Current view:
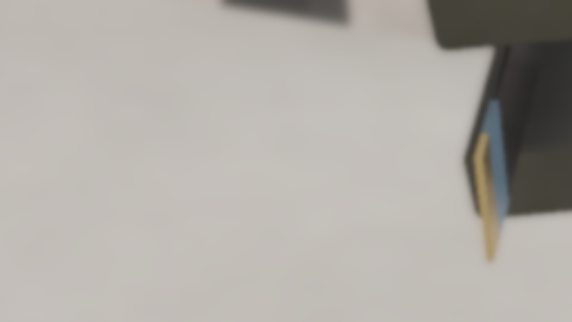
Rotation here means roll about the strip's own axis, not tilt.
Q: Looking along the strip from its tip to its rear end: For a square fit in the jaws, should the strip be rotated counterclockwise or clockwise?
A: Counterclockwise
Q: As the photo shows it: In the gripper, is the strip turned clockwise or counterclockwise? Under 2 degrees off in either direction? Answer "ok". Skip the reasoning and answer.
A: Clockwise
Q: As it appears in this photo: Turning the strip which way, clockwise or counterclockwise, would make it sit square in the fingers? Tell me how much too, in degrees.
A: Counterclockwise, 6 degrees
